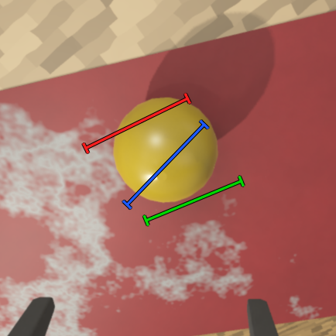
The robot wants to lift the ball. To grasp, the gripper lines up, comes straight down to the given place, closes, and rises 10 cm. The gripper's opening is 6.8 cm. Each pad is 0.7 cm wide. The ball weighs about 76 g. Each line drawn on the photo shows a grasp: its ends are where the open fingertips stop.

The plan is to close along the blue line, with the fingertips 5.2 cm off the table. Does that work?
No
